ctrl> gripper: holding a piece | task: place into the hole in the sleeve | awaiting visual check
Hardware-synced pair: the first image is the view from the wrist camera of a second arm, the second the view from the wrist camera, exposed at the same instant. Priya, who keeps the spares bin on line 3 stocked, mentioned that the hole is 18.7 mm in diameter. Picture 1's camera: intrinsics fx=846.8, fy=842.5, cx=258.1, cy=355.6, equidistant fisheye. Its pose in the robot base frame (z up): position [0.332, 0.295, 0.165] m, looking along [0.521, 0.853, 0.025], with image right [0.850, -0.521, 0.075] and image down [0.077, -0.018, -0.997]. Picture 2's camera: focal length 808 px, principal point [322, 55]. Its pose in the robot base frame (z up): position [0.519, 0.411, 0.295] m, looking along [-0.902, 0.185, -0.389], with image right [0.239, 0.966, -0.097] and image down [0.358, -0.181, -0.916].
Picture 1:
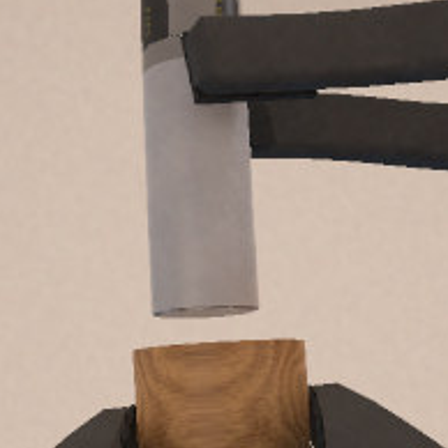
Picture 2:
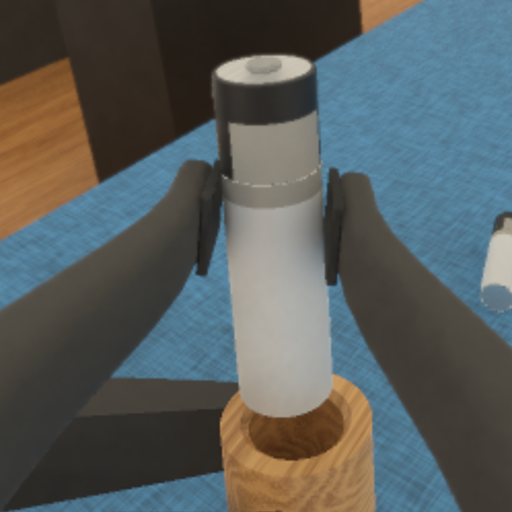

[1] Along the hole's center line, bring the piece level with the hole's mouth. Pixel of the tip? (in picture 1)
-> [207, 346]
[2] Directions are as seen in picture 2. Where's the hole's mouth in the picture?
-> [296, 418]
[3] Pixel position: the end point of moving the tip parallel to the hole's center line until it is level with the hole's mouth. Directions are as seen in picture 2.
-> [288, 410]
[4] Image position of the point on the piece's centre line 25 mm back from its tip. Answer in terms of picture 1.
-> [198, 170]
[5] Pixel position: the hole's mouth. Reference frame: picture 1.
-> [218, 346]
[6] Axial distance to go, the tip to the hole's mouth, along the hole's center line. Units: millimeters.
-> 5.5 mm
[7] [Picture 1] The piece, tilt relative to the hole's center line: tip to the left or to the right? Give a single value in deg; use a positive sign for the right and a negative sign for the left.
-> 0
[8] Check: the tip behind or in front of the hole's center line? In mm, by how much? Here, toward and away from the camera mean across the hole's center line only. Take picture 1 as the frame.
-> 2.3 mm in front
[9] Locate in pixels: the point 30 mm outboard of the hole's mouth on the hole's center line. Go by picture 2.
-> [286, 281]
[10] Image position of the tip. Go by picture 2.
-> [286, 386]
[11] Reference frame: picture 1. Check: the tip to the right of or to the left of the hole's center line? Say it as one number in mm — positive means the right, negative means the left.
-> -1.9
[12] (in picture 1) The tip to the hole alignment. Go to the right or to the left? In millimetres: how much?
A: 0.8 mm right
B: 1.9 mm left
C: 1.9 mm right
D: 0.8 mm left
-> C
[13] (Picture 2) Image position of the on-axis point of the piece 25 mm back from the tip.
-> [278, 272]
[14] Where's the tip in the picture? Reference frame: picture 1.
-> [205, 313]
